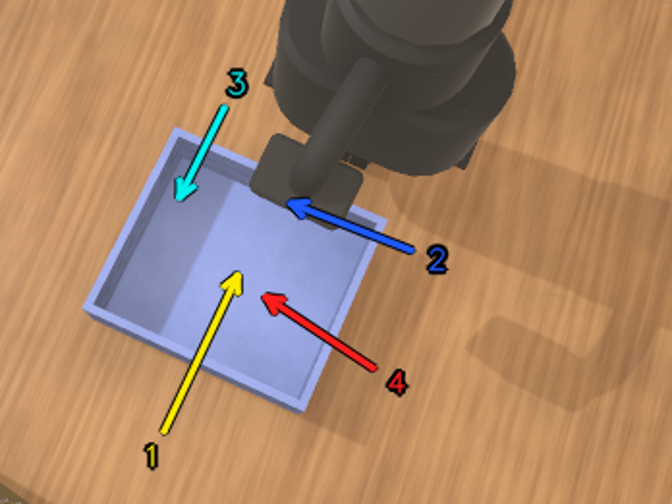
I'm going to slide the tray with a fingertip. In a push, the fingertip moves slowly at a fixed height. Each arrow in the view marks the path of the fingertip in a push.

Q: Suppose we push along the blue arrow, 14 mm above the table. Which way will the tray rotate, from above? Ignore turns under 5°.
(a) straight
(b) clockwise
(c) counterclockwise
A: c

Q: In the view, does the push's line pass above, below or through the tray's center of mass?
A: Above it

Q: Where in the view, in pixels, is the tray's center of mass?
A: (236, 273)

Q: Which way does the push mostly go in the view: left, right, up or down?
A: left

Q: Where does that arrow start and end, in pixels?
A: From (411, 250) to (290, 203)
